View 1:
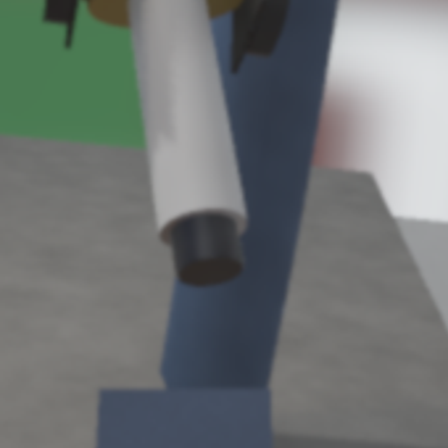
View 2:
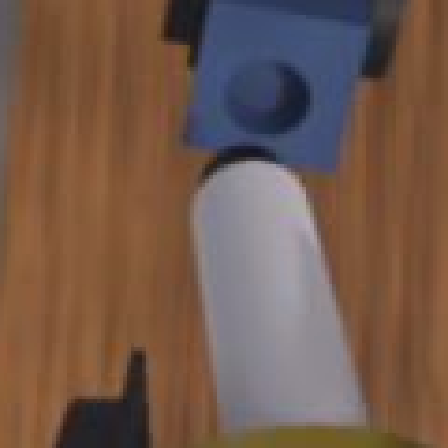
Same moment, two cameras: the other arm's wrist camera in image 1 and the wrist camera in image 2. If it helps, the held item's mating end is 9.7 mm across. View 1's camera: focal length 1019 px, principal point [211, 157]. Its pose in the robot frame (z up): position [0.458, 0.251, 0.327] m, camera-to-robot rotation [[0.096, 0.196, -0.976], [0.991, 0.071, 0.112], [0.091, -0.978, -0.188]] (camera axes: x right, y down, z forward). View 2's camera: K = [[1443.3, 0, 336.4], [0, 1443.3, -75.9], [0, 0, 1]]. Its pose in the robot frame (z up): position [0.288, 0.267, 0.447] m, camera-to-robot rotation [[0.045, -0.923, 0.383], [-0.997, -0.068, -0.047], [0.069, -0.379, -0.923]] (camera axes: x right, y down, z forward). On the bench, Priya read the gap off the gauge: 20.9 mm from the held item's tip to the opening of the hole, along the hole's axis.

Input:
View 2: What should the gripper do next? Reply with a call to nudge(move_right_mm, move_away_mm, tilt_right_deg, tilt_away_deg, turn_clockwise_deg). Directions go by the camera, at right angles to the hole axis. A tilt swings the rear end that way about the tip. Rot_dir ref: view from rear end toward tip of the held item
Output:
nudge(2.2, 0.8, -9, 0, 0)
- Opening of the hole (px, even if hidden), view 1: [191, 421]
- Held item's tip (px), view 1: [210, 272]
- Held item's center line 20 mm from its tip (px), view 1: [190, 150]
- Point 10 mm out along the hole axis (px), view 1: [192, 347]
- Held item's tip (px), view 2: [242, 179]
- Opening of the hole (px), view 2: [267, 98]
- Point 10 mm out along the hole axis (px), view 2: [265, 138]
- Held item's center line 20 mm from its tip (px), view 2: [264, 283]
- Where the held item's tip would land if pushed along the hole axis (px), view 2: [249, 92]
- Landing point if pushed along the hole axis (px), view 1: [210, 420]
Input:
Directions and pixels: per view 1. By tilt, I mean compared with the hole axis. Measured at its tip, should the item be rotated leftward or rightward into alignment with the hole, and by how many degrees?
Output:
Leftward, 8.5°
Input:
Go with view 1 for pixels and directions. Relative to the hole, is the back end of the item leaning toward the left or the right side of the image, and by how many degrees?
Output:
Toward the left side, 8.5 degrees
